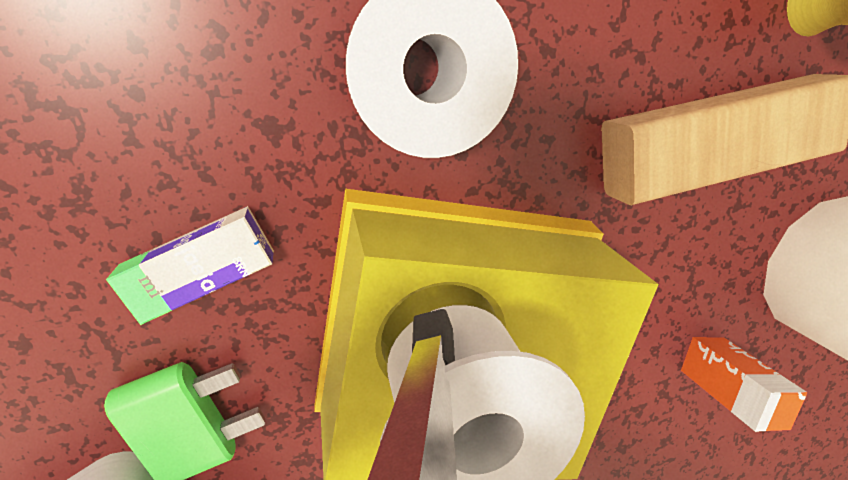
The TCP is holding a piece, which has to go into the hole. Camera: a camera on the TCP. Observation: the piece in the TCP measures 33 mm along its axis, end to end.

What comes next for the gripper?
It's lined up and straight, so slide it straight in.
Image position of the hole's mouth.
[442, 341]
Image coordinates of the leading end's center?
[450, 360]
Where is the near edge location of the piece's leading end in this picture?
[429, 311]
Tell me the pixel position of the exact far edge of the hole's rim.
[460, 383]
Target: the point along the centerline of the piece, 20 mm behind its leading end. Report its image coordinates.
[470, 407]
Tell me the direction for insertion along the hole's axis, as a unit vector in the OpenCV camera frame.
[-0.22, -0.40, 0.89]
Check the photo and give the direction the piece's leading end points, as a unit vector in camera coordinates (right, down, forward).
[-0.22, -0.40, 0.89]
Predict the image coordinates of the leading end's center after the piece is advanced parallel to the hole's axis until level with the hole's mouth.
[442, 341]
